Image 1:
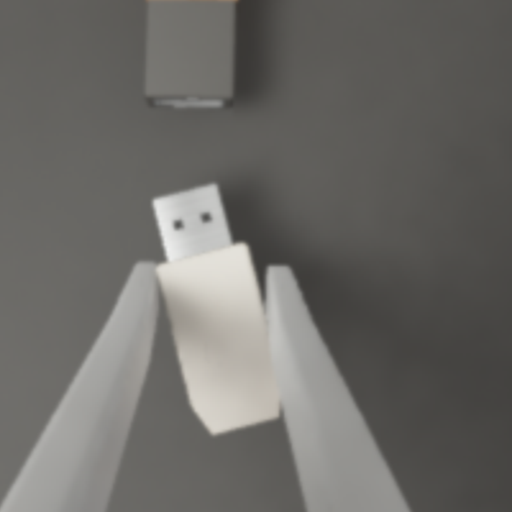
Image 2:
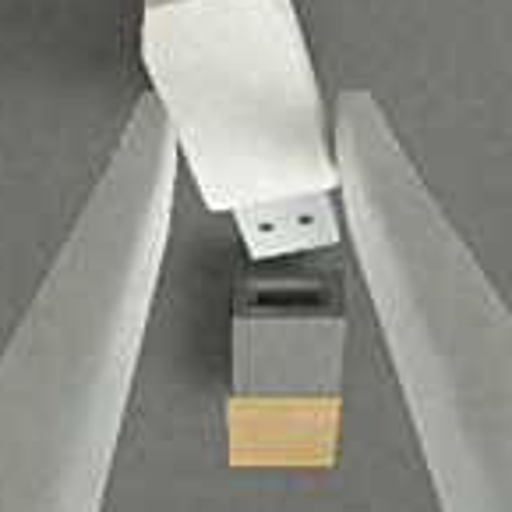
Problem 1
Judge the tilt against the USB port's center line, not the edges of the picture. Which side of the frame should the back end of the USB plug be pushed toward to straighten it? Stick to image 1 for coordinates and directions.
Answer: Left

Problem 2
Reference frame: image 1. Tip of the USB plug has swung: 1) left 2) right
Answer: 1

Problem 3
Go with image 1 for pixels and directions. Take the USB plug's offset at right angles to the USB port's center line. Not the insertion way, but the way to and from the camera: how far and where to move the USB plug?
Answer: 5.2 mm farther from the camera

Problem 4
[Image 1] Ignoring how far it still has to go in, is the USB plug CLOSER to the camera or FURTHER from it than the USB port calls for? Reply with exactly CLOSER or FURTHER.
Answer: CLOSER

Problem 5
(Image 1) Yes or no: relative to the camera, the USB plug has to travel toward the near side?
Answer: No
